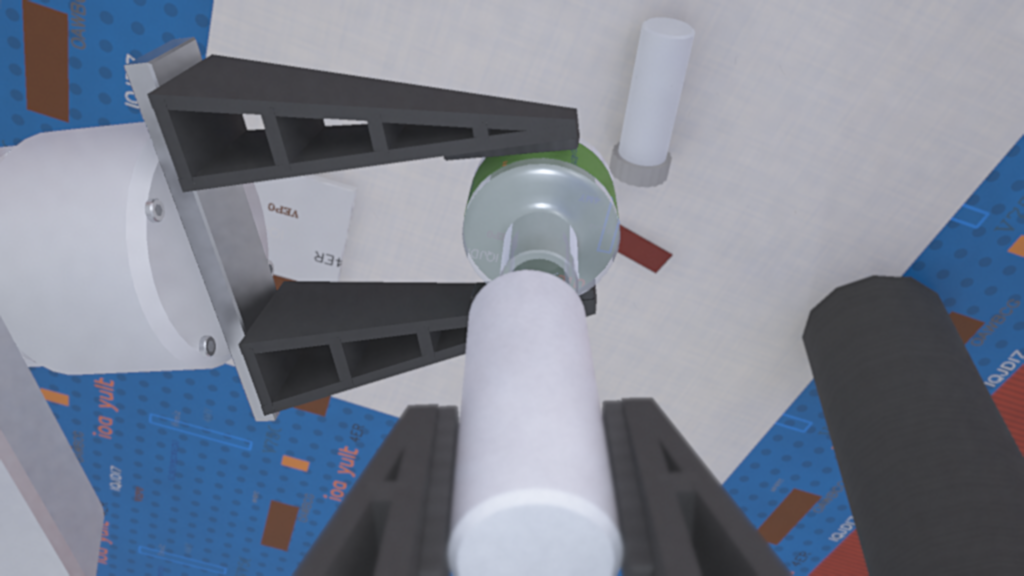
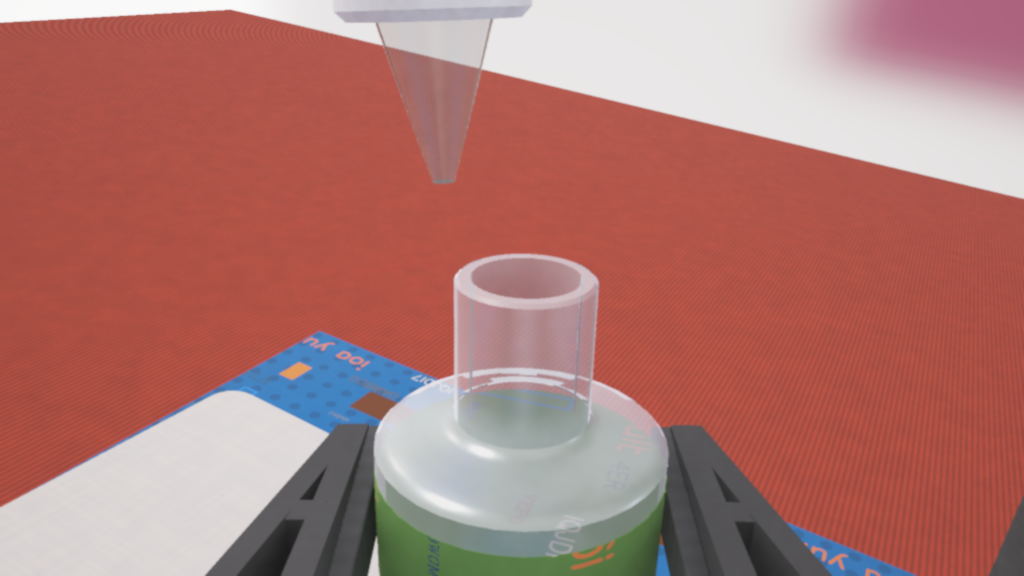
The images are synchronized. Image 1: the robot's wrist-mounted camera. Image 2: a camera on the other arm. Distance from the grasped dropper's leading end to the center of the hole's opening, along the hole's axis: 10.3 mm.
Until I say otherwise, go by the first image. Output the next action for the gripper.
Tilt the grasped dropper's back end 3° left and 4° farther from the camera, pivoting on its tip. Move the grasped dropper 2.5 mm right and 8.2 mm farther from the camera. Then guide it straight in.
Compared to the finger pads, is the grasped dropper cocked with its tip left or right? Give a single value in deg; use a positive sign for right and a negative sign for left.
0
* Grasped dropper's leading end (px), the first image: [525, 275]
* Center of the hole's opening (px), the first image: [538, 285]
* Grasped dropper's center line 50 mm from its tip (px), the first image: [532, 463]
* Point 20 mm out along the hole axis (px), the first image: [536, 347]
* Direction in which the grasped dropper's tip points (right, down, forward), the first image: [0.00, -0.47, 0.88]
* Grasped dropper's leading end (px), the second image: [443, 181]
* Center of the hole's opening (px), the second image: [526, 277]
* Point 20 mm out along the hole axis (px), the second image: [533, 82]
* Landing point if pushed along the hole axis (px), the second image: [444, 278]
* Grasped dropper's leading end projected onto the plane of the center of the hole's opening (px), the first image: [527, 247]
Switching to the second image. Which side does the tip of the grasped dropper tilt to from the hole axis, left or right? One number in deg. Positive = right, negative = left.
3
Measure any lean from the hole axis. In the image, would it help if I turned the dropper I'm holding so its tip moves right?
No
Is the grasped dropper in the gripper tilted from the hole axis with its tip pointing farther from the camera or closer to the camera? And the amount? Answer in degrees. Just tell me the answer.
Closer, 3°
